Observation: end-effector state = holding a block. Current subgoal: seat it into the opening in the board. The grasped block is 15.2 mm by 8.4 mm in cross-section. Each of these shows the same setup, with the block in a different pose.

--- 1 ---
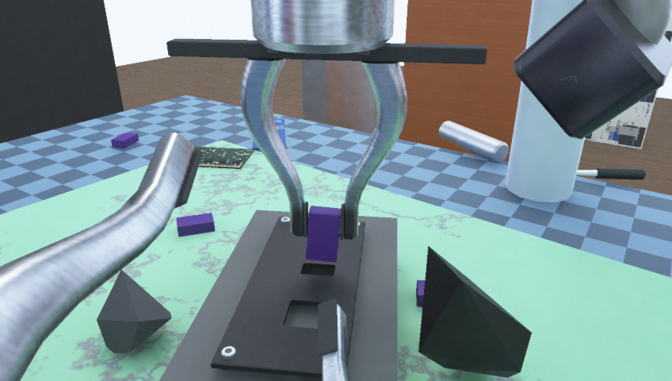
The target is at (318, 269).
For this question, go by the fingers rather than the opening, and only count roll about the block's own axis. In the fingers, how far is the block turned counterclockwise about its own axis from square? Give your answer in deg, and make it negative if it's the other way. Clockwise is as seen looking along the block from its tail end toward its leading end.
3
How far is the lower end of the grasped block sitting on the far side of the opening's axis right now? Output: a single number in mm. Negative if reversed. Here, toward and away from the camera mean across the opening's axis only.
-2.0
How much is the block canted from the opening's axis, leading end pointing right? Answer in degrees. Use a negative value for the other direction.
-5
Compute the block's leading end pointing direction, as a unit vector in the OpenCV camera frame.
[-0.08, 0.92, 0.38]

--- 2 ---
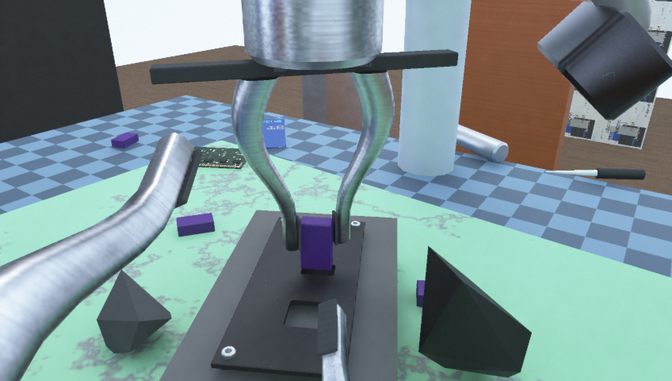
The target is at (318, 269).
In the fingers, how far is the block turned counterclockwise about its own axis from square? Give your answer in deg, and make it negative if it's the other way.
-23
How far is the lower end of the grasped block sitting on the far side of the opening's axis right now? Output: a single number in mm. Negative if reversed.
-0.1
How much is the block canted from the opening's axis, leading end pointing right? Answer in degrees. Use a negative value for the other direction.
0
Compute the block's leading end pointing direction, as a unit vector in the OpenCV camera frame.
[-0.01, 0.91, 0.42]

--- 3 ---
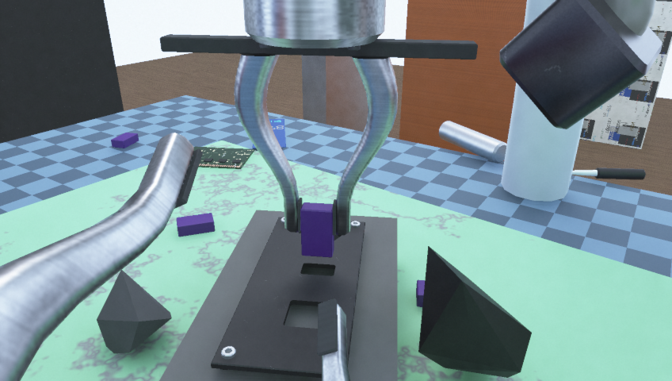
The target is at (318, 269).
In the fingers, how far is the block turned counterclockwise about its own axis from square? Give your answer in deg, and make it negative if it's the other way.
0
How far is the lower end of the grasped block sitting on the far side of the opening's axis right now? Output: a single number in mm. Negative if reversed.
0.0
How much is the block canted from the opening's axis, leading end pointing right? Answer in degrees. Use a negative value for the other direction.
0
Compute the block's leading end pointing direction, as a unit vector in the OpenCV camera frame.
[-0.01, 0.91, 0.42]

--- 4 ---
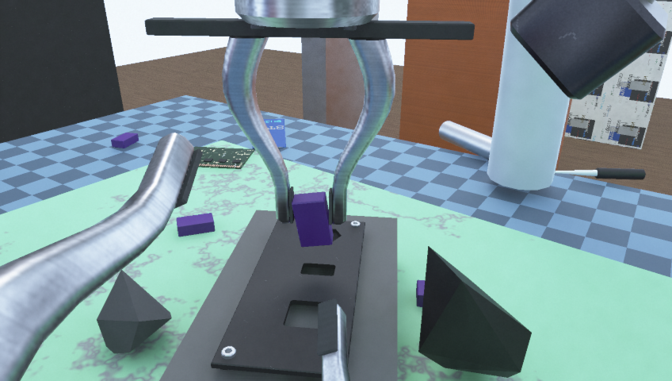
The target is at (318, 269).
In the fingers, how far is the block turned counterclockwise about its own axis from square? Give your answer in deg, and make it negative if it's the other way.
0
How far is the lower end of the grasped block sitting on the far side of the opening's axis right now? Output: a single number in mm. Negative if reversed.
-2.1
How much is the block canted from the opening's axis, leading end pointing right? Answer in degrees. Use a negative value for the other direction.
9
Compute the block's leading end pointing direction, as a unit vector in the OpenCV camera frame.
[0.14, 0.84, 0.52]

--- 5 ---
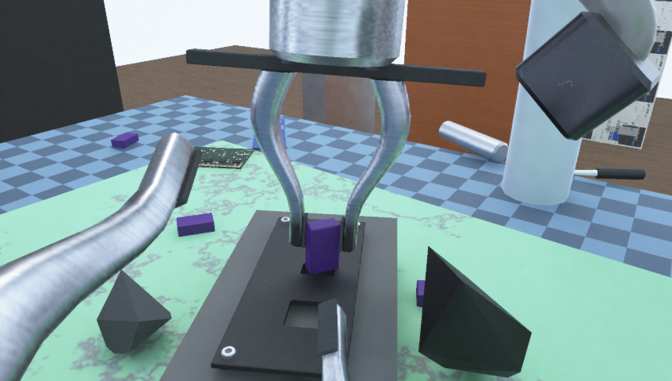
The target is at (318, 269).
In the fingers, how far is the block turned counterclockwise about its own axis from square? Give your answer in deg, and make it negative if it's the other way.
29
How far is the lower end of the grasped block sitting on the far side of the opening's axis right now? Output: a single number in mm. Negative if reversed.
0.7
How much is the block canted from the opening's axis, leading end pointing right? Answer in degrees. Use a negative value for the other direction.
-2
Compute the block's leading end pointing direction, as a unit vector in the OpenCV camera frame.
[-0.04, 0.90, 0.43]

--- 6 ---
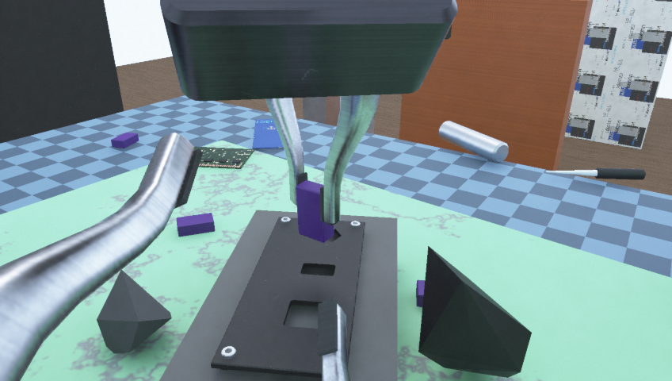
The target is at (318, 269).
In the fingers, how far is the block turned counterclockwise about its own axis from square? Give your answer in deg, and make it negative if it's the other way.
15
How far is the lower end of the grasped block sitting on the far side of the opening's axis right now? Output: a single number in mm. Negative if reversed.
-6.1
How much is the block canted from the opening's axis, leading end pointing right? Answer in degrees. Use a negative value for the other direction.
2
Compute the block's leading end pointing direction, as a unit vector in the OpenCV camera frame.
[0.03, 0.90, 0.44]

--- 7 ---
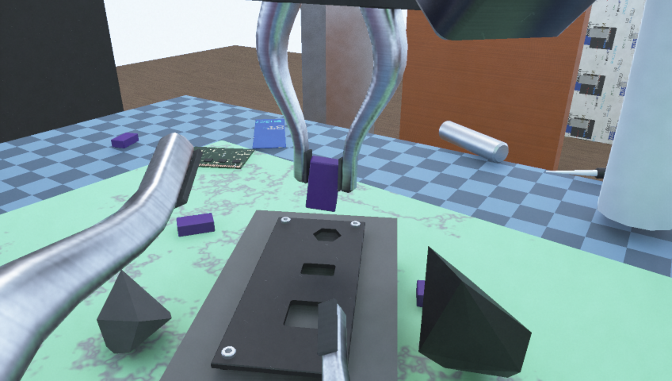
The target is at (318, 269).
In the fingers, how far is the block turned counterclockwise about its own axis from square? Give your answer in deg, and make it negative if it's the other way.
23
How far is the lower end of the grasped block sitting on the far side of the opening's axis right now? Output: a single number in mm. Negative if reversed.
14.9
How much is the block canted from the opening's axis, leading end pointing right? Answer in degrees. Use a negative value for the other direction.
-7
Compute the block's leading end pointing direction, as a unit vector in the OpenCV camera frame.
[-0.12, 0.89, 0.44]

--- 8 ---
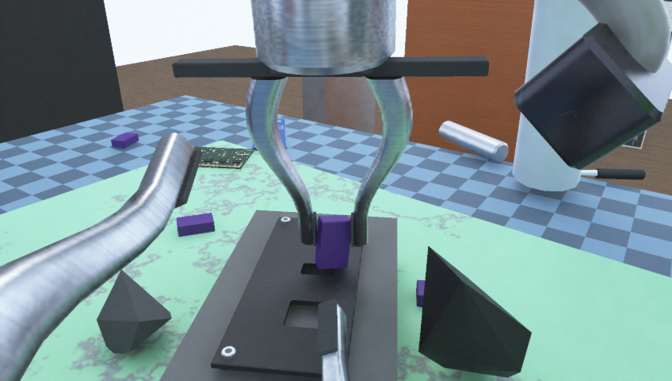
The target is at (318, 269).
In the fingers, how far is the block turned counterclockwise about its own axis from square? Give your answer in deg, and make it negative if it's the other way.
24
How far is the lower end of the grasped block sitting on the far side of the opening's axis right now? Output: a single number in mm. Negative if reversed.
0.3
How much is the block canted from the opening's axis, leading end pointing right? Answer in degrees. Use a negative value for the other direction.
-5
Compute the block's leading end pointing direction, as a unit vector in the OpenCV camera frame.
[-0.08, 0.94, 0.33]
